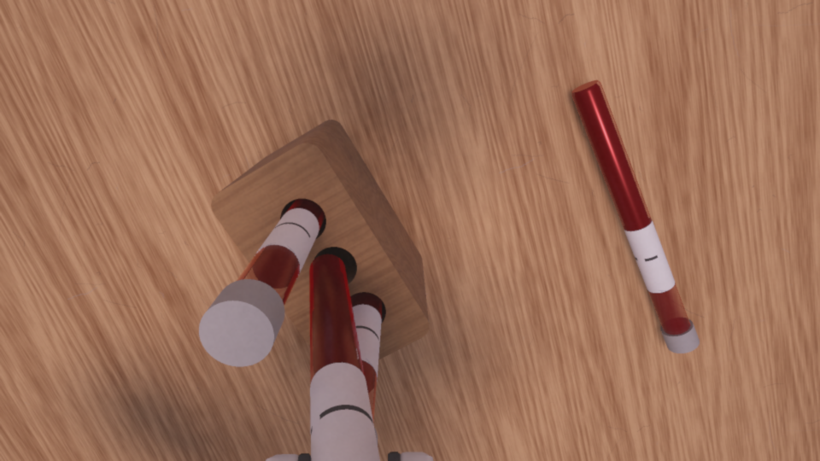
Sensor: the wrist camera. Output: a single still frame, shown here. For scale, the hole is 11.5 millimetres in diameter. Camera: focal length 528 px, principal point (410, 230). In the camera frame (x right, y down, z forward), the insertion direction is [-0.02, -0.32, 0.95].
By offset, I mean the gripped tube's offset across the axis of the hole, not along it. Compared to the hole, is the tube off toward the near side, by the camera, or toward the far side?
Toward the far side, 0.8 mm.

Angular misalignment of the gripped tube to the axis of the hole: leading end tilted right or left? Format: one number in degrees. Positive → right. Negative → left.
-9

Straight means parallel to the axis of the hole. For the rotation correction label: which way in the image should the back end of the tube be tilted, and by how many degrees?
Left, 9°
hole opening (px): (334, 267)
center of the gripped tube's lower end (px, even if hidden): (327, 269)
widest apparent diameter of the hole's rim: 45 px
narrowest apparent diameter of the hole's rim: 41 px
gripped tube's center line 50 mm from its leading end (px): (338, 384)
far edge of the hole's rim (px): (328, 286)
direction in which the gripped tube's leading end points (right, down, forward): [-0.18, -0.32, 0.93]
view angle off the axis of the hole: 23°

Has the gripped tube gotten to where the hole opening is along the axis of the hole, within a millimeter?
yes
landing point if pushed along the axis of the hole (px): (327, 268)
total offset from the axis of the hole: 1.9 mm
